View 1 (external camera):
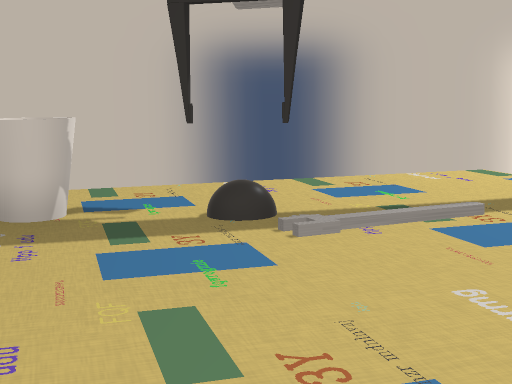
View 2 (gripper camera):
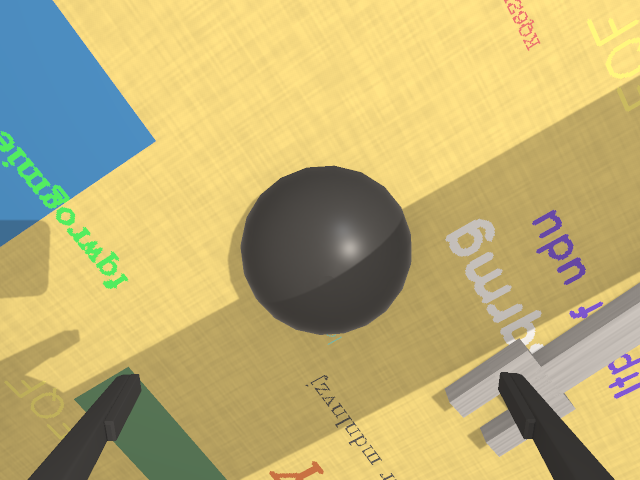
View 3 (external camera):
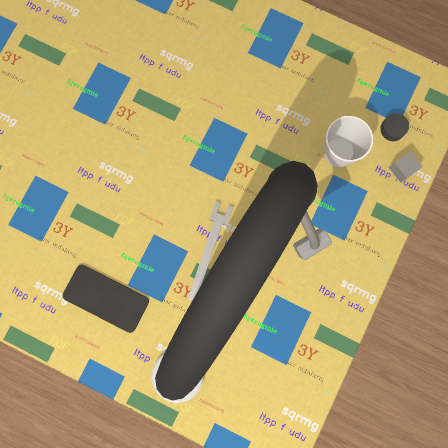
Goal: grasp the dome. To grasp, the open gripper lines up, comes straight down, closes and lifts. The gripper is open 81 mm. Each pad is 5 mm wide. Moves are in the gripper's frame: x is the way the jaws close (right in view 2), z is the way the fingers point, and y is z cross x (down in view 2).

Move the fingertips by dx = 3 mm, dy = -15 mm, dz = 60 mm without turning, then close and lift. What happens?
It slips out of the fingers as they lift.

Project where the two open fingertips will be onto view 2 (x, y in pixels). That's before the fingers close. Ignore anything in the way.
[202, 232] and [454, 231]
